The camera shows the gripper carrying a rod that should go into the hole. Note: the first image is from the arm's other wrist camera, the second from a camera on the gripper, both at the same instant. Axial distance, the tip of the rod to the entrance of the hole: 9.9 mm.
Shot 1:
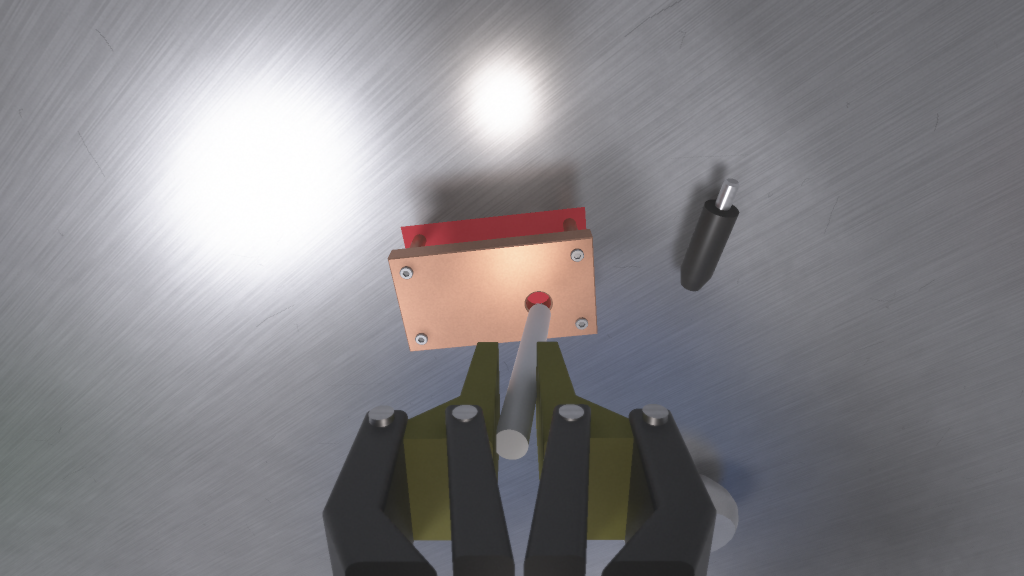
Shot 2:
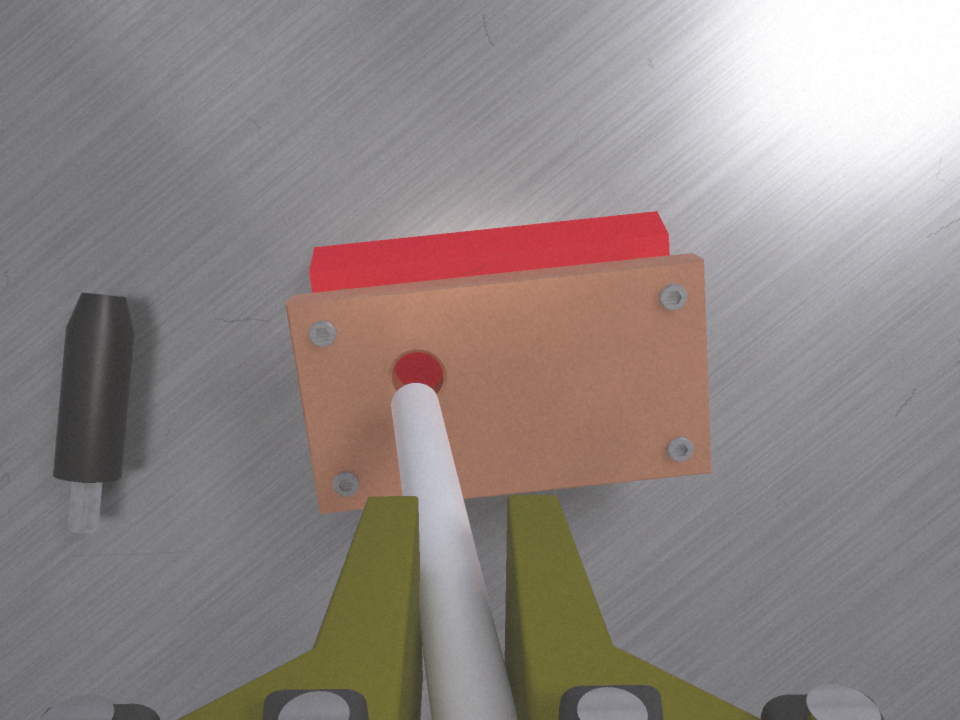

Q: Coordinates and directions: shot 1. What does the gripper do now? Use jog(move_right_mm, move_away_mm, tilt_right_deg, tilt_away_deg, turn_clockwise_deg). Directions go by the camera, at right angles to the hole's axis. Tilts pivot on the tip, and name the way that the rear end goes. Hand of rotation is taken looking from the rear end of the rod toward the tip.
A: jog(-0.1, 1.5, 7, 8, 0)
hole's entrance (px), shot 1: [538, 303]
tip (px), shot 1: [539, 314]
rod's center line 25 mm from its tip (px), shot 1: [532, 348]
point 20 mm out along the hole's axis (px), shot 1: [541, 334]
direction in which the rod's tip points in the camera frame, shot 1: [0.13, -0.34, 0.93]
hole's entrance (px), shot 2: [417, 378]
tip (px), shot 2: [415, 404]
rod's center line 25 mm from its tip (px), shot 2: [430, 486]
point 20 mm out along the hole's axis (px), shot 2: [410, 416]
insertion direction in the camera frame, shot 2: [-0.03, -0.26, 0.96]
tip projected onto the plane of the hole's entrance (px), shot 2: [418, 386]
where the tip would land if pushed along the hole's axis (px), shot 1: [538, 300]
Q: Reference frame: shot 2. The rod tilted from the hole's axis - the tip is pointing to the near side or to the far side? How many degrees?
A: near side, 6 degrees
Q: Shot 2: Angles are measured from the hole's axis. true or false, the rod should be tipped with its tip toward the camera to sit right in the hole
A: false
